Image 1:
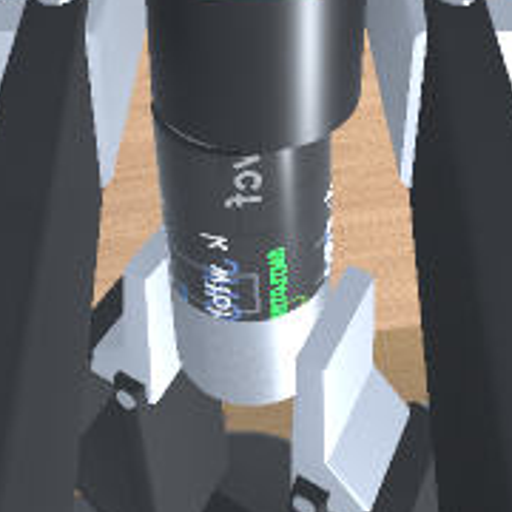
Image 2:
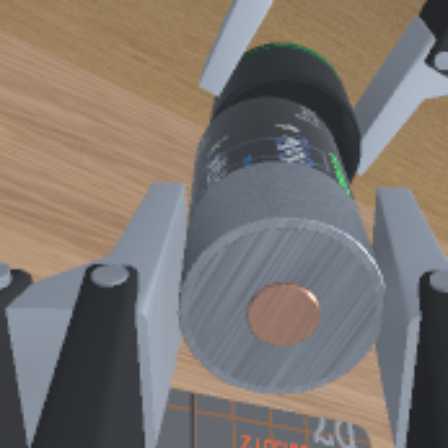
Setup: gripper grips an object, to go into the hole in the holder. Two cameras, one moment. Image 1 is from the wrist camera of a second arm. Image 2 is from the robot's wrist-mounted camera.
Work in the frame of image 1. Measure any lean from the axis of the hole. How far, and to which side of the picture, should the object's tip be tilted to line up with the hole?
2° to the right
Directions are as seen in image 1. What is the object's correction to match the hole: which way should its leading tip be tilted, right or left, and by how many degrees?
Right, 2 degrees
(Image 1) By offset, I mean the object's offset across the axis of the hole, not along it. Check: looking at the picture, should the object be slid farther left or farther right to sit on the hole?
Farther right
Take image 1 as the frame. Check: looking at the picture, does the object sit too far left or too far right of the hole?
Too far left
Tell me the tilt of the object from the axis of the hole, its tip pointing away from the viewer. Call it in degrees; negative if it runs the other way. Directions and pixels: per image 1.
0
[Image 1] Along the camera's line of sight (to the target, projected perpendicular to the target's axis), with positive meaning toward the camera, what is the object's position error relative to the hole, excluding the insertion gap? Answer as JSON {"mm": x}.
{"mm": -3.8}
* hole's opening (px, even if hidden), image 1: (256, 84)
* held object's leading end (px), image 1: (241, 95)
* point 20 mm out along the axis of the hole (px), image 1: (256, 174)
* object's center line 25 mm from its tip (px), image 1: (246, 201)
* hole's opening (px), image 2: (284, 150)
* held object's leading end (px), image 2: (266, 165)
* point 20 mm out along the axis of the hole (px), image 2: (287, 182)
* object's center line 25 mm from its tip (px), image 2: (272, 212)
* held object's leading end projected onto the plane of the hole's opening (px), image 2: (266, 157)
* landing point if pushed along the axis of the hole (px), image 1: (241, 72)
